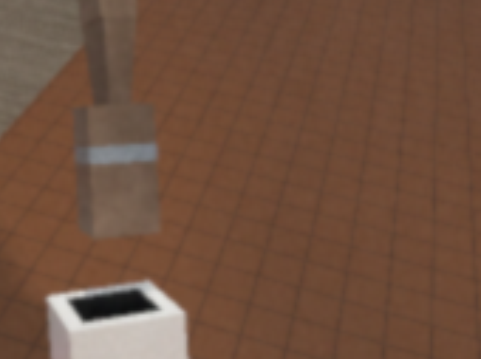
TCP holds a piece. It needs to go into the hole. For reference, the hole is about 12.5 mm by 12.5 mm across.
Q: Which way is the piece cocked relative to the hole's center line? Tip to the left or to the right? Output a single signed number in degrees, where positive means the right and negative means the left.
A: -0.9
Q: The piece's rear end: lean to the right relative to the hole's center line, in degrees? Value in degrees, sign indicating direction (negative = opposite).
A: 0.9
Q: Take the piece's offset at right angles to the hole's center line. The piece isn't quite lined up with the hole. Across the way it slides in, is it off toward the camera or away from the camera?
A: away
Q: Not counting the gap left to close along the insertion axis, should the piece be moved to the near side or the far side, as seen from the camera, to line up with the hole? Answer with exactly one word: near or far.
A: near
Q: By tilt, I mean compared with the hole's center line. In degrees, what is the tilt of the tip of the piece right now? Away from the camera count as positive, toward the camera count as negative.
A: -5.1°
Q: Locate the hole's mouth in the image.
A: (112, 304)
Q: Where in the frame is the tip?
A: (118, 231)
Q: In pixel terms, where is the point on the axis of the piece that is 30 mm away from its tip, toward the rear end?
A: (109, 57)
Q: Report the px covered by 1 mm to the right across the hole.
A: 6.0
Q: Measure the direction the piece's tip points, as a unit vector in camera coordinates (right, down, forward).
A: [0.05, 1.00, 0.00]
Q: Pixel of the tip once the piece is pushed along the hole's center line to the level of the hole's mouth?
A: (122, 295)
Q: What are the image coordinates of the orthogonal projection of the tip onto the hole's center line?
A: (107, 238)
